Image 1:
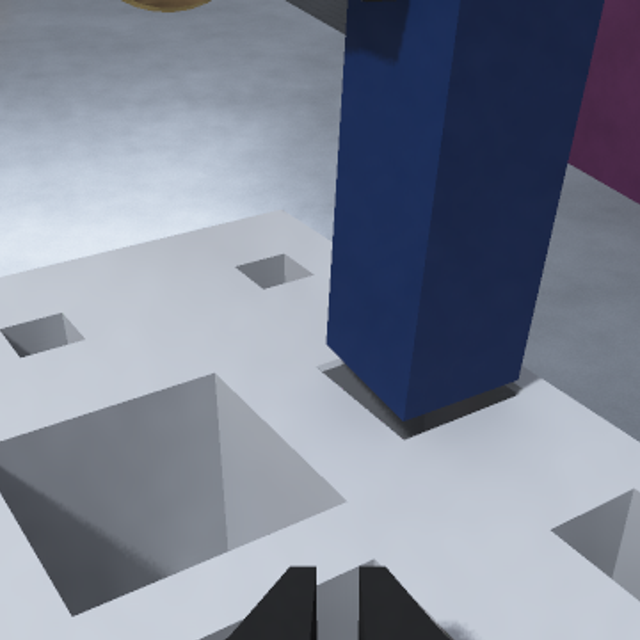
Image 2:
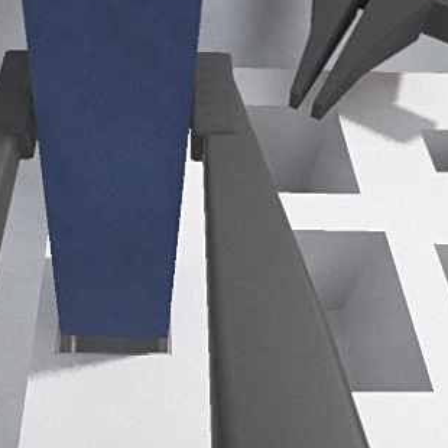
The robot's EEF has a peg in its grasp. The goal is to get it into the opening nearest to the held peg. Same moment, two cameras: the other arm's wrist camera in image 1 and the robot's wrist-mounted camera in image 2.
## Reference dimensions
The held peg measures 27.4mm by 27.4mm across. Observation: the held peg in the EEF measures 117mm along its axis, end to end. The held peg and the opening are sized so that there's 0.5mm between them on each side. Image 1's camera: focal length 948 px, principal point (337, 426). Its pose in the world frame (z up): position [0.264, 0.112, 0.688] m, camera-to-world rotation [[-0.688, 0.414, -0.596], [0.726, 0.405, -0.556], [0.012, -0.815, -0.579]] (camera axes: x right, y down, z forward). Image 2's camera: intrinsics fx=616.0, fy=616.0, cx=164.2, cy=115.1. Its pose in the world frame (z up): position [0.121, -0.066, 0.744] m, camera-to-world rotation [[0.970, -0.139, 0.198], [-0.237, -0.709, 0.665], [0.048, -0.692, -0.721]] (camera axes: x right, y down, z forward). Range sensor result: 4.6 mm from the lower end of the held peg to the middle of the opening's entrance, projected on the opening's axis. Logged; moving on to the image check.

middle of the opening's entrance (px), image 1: (419, 378)
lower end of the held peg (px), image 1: (420, 361)
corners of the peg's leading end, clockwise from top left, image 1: (326, 344), (435, 310), (518, 379), (403, 421)
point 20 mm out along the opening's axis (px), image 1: (425, 289)
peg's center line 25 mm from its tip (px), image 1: (436, 250)
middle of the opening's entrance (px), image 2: (115, 300)
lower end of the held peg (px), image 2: (117, 290)
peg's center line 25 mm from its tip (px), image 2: (117, 231)
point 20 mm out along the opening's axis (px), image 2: (115, 262)
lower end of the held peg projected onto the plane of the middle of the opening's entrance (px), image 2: (118, 298)
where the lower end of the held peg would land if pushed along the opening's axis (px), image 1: (419, 381)

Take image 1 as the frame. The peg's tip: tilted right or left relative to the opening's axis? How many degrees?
left, 3.2 degrees

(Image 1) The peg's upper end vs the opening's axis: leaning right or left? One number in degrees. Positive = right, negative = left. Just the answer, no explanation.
3.2

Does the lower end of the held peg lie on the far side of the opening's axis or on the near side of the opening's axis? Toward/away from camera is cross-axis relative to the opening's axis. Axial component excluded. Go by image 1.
near side

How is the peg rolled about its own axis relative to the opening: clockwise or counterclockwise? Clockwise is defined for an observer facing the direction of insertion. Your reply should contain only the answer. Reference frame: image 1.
clockwise

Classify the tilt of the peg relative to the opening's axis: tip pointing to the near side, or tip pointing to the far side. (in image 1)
far side

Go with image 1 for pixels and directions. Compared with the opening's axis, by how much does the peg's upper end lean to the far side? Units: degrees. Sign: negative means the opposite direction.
-4.2
